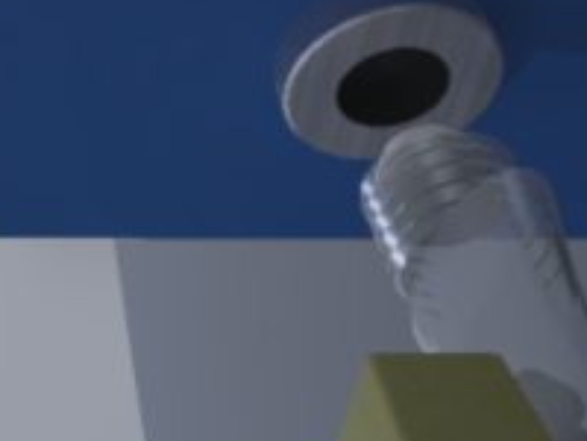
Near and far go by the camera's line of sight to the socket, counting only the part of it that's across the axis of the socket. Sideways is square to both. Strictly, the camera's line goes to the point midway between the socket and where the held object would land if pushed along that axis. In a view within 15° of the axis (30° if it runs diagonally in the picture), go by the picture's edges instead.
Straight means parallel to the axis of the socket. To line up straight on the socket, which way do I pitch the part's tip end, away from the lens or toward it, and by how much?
Toward the lens, 6°
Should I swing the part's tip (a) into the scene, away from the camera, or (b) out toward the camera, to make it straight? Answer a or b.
b
